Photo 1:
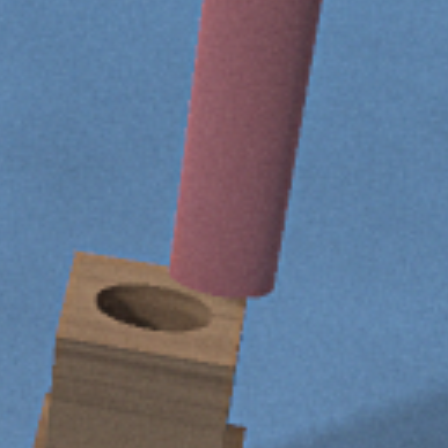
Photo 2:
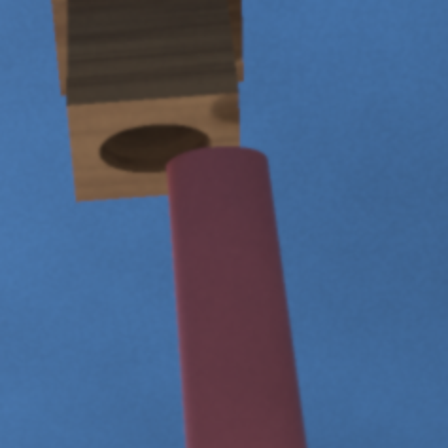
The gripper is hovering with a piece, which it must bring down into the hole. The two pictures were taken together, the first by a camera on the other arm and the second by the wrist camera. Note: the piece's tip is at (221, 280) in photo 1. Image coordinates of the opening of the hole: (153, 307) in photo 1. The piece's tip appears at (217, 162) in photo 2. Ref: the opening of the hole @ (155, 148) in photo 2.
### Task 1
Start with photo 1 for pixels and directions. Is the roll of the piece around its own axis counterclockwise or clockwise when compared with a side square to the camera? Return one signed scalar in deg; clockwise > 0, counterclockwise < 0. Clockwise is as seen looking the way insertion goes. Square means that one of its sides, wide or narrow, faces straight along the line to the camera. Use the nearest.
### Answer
+2
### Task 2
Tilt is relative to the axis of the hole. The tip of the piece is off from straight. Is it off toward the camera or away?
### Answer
away
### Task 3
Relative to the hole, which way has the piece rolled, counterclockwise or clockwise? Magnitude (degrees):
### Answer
0°
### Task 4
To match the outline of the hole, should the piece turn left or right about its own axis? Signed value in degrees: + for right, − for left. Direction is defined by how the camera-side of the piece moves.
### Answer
0
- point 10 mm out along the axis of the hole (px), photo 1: (161, 241)
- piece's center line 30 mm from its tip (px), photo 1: (250, 82)
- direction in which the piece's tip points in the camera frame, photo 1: [-0.01, 0.65, 0.76]
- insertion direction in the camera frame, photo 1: [-0.02, 0.70, 0.72]
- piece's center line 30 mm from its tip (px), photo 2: (237, 357)
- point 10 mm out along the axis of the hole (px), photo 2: (158, 201)
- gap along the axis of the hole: 4.8 mm
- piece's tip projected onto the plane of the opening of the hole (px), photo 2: (214, 137)
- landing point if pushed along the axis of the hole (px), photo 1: (216, 312)
